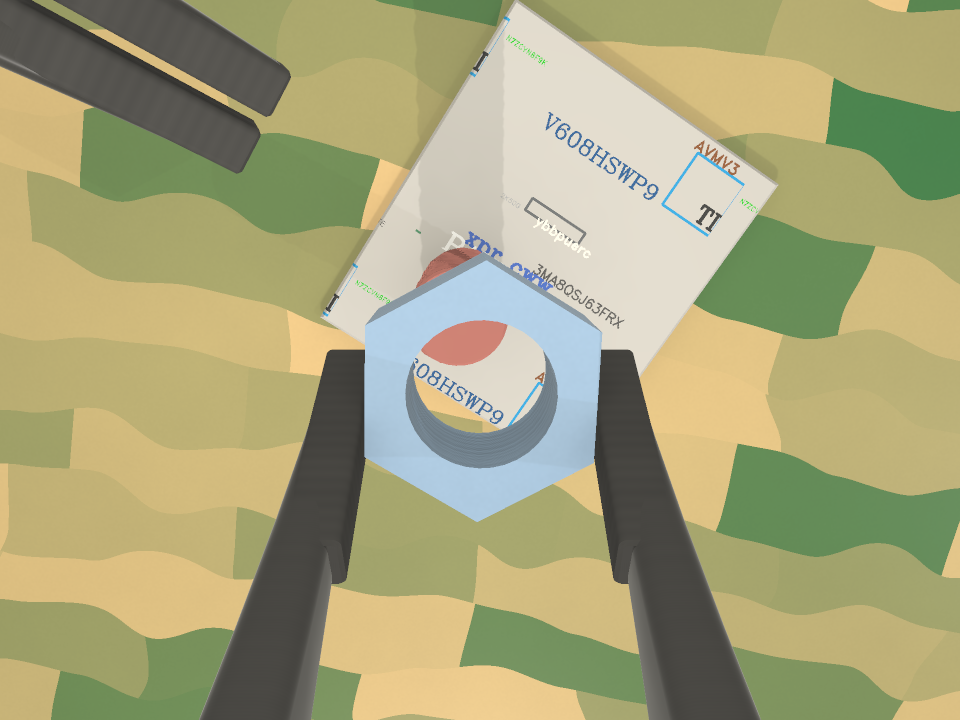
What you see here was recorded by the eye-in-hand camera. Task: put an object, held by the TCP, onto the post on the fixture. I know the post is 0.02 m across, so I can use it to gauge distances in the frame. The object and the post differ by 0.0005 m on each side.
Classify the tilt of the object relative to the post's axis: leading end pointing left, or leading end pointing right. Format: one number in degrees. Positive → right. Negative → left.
-1
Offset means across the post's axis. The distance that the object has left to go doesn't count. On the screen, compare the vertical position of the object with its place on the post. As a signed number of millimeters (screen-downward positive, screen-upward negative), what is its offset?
+3 mm
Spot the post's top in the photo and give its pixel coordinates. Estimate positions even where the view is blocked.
[458, 317]
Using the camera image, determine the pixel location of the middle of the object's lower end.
[479, 369]
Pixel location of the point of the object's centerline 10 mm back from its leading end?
[480, 383]
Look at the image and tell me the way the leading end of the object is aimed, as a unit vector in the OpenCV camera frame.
[-0.02, -0.20, 0.98]
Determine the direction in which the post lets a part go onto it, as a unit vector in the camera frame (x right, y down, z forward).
[0.00, -0.23, 0.97]
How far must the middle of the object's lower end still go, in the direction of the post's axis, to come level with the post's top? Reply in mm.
Hard to tell when looking along the axis: roughly 15 to 31 mm. A look from the side would help.
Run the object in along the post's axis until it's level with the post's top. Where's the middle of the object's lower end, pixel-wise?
[479, 334]
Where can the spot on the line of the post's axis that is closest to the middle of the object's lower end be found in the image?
[453, 348]
